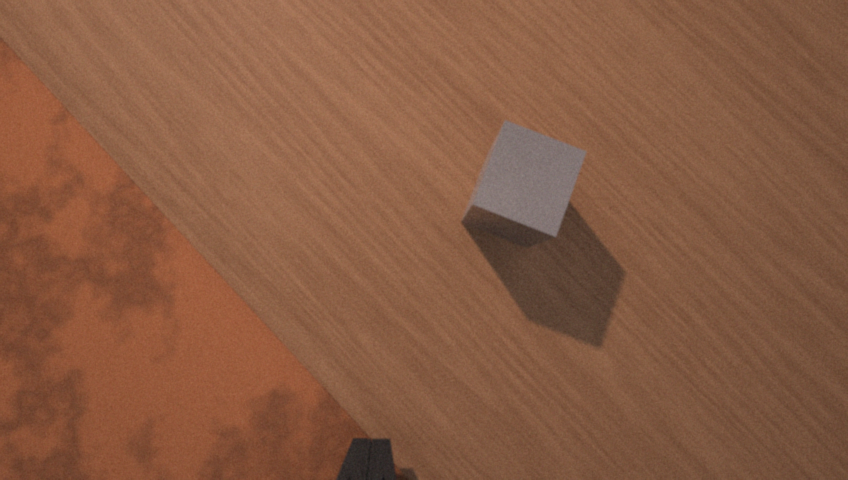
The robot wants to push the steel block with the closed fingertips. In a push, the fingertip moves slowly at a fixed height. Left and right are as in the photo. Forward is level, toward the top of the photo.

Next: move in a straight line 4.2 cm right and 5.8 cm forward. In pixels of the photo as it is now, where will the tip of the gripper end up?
[529, 222]

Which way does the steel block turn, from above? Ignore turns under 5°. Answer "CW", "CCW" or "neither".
CCW

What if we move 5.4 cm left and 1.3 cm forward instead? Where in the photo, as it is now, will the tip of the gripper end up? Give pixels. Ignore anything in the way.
[160, 398]
